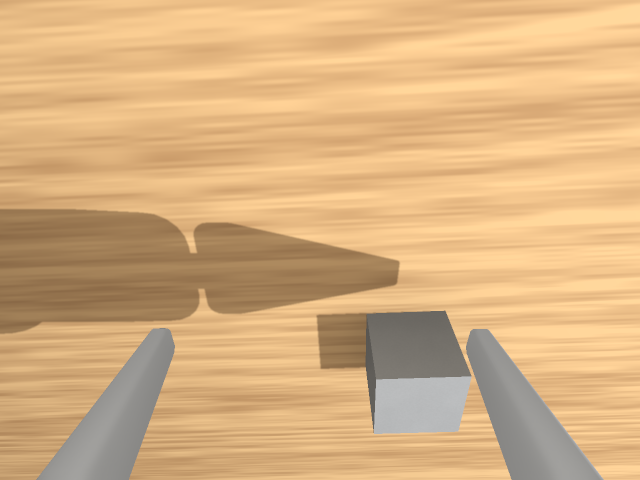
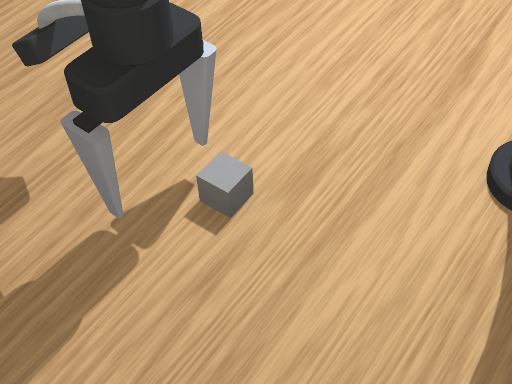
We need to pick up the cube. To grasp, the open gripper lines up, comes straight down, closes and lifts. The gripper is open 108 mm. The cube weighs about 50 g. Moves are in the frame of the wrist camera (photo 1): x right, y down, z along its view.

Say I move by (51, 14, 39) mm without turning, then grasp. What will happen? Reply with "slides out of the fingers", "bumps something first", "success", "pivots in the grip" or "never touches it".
success
